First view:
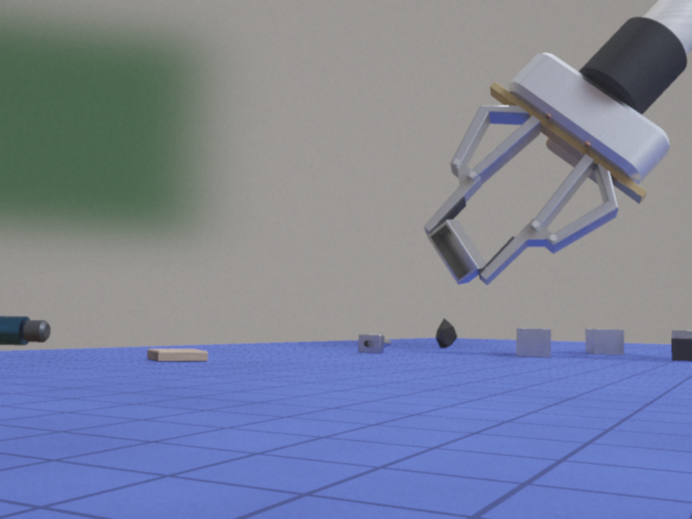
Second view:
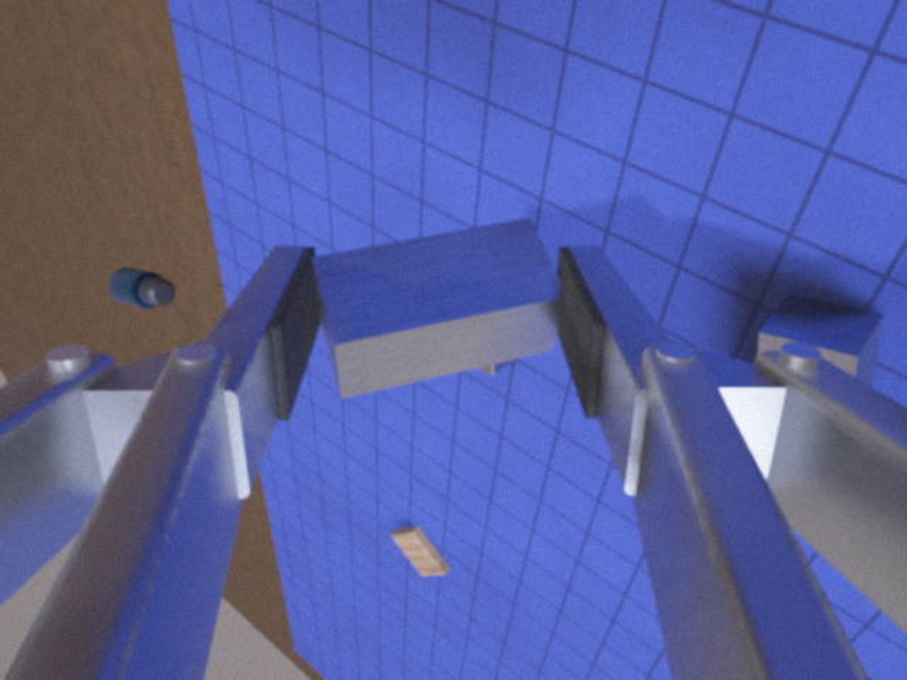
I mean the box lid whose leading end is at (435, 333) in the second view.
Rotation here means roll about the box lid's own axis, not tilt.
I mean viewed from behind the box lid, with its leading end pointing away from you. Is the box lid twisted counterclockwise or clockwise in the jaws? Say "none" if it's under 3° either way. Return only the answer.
Counterclockwise
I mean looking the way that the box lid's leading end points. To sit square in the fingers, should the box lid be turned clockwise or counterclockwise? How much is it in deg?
16° clockwise
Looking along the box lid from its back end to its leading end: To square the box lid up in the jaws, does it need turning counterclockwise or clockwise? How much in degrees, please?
16° clockwise
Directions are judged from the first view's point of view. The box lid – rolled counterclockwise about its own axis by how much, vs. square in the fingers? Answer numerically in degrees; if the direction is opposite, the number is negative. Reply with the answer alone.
-16
